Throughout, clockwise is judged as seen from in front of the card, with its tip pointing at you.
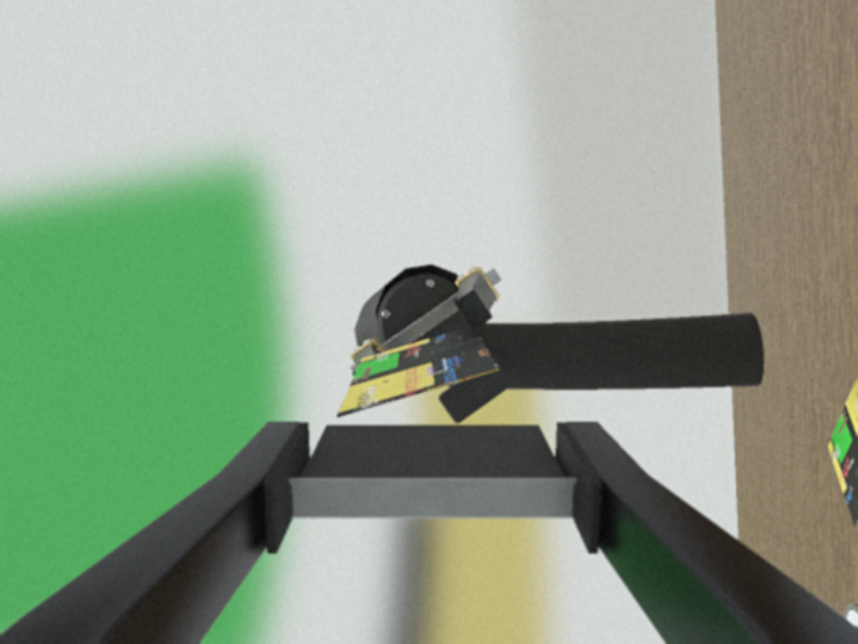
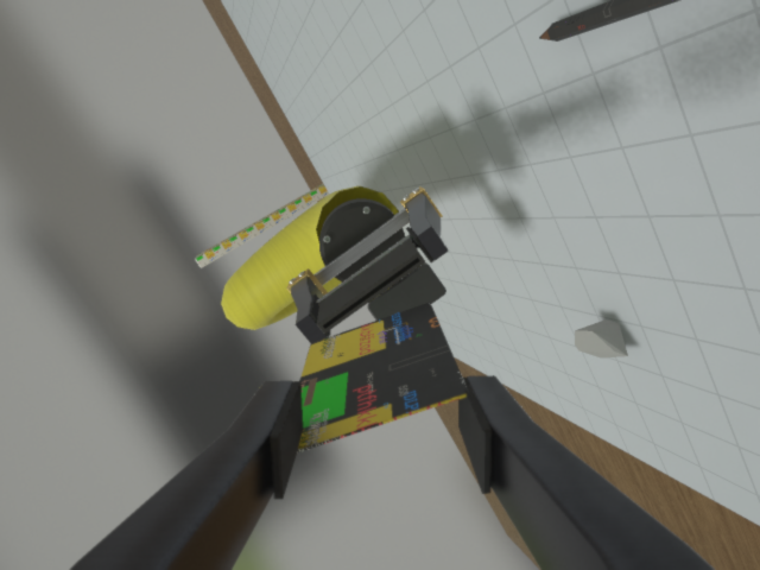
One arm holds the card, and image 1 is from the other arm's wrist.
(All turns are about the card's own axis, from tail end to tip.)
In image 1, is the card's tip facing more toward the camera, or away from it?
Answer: Toward
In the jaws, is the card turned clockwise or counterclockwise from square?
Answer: Clockwise
